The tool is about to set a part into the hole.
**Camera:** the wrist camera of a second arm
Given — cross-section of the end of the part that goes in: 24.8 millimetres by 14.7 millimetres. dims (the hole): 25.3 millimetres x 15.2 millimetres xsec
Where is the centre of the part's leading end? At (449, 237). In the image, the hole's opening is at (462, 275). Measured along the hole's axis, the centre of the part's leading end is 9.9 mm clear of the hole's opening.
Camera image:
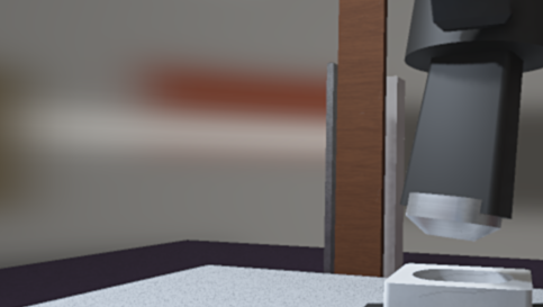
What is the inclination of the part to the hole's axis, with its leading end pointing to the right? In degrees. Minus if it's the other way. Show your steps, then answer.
Leading end at (449, 237)
50 mm back along its center line: (478, 41)
If it were straight, that would be at (455, 30)
The difference has a component of 23.8 px to the right
At about 4.02 px/mm, that's 23.8 / 4.02 = 5.9 mm
Its tail end leans asin(5.9 / 50) = 7° that way, so its leading end points to the left
Answer: -7
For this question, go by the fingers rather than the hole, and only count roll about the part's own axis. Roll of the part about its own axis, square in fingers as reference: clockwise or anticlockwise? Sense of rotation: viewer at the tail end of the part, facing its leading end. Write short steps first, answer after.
Across its leading end, its midline runs from (429, 234) to (471, 240)
Square in the fingers, that would run from (424, 233) to (475, 241)
So it's rolled about 28° clockwise
Answer: clockwise
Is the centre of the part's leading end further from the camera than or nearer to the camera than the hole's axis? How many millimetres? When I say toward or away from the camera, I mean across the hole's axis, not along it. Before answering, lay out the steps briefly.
Leading end at (449, 237), hole at (462, 275)
Gap along the axis ≈ 9.9 mm
Pushed straight in, it lands at (448, 279)
Its miss has a component of 3.8 px nearer to the camera
Scale that way ≈ 0.87 px/mm
Offset = 3.8 / 0.87 = 4.4 mm
Answer: nearer, 4.4 mm
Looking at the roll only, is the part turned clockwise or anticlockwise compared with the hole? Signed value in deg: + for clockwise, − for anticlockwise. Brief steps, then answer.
Across its leading end, its midline runs from (429, 234) to (471, 240)
Matched to the hole, that would run from (424, 233) to (475, 241)
So it's rolled about 26° clockwise
Answer: +26
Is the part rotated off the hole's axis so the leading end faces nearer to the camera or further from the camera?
nearer
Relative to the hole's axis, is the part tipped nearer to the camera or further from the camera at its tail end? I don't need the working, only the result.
further
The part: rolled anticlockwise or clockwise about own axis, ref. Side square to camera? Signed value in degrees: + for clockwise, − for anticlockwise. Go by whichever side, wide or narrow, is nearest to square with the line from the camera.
+34
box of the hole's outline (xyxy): [412, 268, 512, 283]
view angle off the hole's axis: 78°
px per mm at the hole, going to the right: 4.0
